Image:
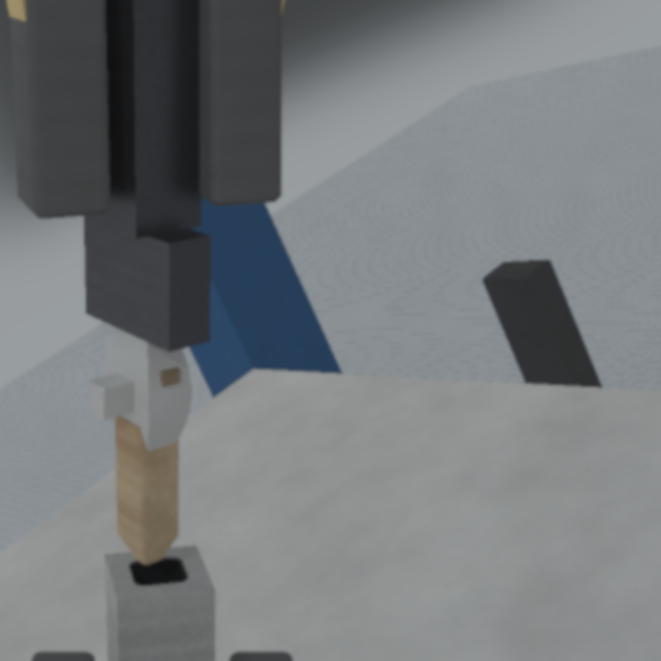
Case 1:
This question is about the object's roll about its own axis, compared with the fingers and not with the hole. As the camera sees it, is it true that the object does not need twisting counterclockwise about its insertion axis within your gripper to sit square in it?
Yes

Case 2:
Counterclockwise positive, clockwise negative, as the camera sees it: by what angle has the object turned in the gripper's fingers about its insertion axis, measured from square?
20°

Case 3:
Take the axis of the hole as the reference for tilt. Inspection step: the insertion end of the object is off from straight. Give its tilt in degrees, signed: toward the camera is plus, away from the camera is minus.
-2°

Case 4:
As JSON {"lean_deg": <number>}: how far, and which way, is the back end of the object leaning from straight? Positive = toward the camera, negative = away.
{"lean_deg": 2}

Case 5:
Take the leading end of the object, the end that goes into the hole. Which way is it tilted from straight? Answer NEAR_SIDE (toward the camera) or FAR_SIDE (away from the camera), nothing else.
FAR_SIDE

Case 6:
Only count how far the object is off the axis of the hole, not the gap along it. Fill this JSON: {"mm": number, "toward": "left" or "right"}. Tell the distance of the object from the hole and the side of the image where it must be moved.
{"mm": 1.0, "toward": "right"}

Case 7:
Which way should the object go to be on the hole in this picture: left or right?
right

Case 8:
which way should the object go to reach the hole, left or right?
right

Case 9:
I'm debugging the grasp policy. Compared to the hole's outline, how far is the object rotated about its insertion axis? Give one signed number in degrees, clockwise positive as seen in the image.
-26°

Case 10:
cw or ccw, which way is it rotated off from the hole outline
ccw

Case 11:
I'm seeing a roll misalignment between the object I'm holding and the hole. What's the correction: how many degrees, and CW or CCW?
26° CW

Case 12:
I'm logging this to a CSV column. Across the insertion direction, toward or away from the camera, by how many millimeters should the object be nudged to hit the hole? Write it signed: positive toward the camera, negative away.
-1.2

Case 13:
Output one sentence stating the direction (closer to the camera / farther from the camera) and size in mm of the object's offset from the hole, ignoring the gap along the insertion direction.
The object is 1.2 mm closer to the camera.

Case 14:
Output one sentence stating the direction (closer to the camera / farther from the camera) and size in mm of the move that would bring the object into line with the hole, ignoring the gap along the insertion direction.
Move it 1.2 mm farther from the camera.
